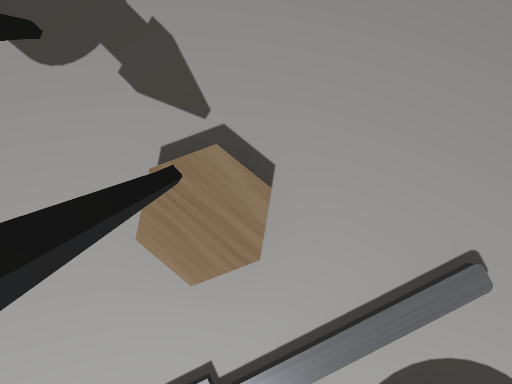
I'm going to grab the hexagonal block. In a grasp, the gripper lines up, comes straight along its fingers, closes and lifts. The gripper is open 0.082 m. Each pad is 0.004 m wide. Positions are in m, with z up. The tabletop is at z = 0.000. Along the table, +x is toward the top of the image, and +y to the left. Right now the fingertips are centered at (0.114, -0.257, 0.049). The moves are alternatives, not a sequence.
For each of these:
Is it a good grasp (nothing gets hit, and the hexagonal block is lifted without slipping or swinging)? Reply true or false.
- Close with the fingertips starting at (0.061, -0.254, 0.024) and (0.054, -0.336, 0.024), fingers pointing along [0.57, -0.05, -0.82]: false
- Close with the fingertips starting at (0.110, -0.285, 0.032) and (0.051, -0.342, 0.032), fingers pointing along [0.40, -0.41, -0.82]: false
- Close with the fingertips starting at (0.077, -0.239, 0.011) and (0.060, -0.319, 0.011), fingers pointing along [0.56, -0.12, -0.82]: false
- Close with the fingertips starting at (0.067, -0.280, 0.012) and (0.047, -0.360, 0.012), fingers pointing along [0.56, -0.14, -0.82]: false
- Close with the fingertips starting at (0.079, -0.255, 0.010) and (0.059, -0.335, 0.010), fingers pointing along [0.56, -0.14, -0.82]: true
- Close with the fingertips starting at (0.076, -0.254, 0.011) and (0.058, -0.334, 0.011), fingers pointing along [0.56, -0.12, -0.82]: true
